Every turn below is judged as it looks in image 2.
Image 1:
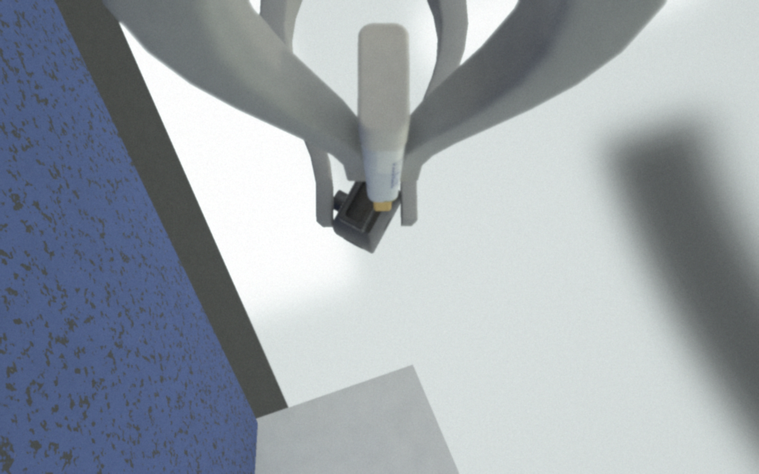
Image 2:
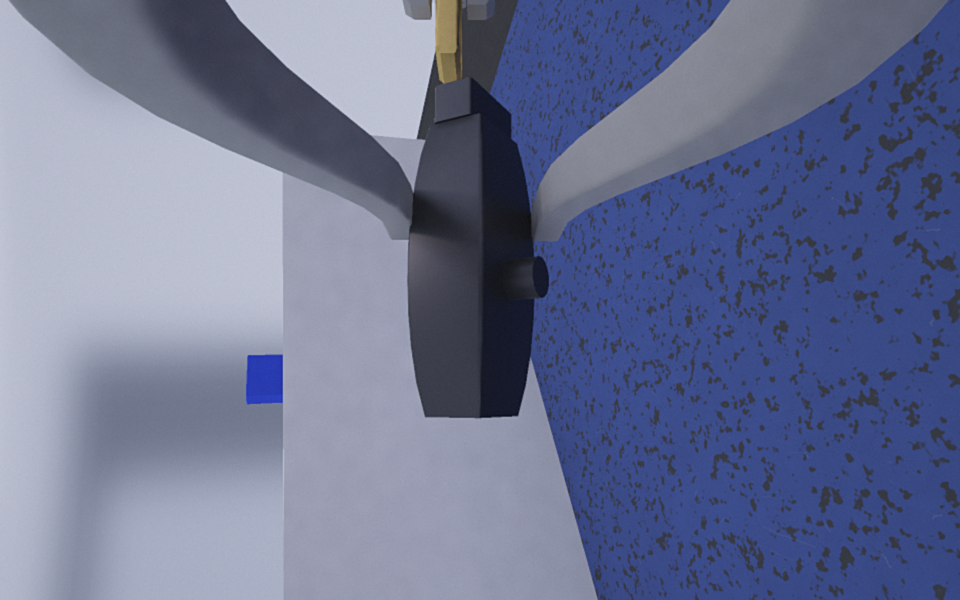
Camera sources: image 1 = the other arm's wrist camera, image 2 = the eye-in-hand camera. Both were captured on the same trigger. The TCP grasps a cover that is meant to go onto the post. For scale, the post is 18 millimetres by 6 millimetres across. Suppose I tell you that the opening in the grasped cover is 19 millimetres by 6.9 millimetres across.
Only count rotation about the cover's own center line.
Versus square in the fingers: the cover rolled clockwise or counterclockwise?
counterclockwise
